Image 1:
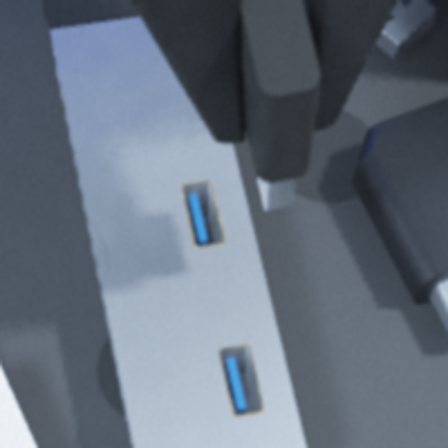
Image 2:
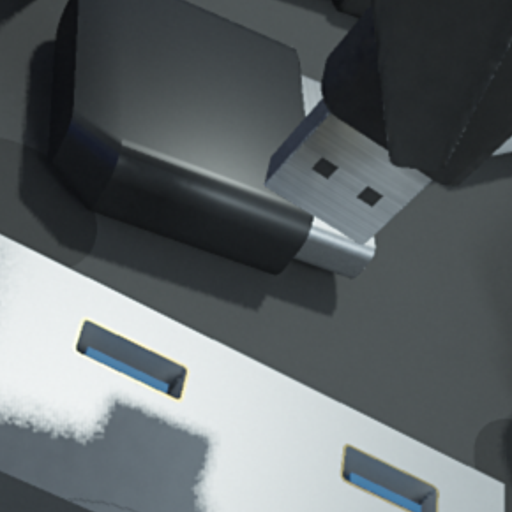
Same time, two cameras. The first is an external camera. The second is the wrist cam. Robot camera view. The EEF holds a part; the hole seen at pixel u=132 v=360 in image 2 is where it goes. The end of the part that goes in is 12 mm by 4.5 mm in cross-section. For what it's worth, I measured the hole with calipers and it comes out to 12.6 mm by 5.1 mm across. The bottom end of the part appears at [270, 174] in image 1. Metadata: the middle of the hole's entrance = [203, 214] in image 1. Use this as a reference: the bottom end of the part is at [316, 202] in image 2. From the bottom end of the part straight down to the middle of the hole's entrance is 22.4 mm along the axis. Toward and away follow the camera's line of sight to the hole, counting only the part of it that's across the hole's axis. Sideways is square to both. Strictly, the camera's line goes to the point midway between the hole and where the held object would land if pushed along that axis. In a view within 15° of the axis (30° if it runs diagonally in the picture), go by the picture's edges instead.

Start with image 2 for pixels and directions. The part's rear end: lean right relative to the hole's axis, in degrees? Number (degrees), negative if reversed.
+5
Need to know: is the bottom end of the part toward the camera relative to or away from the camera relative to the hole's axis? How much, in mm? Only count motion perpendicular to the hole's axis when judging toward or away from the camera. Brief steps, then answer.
Image 2: bottom at [316, 202], hole at [132, 360]
Image 1: bottom at [270, 174], hole at [203, 214]
Let g be the gap along the axis, d the offset away from image 2's camera, and s the offset to the right in image 2
s ≈ 5.3 mm
In image 2 it looks 23.3 mm out along the axis: 0.71 g + 0.7 d - 0.02 s = 23.3
In image 1 it looks 10.5 mm across the axis (right is positive): 1.0 d - 0.04 s = 10.5
Solving: g = 22.4 mm, d = 10.7 mm
Answer: Away, 10.7 mm
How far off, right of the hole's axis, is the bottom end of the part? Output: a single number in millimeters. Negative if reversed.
+5.3
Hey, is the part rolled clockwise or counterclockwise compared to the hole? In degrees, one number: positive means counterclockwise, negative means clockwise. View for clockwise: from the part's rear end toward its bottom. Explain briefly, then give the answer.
Across its bottom, its midline runs from [266, 171] to [365, 232]
Matched to the hole, that would run from [266, 171] to [365, 232]
So it's rolled about 0°
Answer: 0
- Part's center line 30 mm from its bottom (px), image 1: [278, 59]
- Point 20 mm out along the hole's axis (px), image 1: [206, 148]
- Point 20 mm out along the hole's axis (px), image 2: [220, 237]
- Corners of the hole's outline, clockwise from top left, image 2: [84, 317], [188, 368], [180, 402], [73, 351]
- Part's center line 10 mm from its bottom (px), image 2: [378, 138]
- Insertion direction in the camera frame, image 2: [-0.45, 0.49, 0.75]
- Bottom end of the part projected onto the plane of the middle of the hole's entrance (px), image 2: [211, 336]
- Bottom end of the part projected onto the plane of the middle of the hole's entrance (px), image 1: [259, 245]
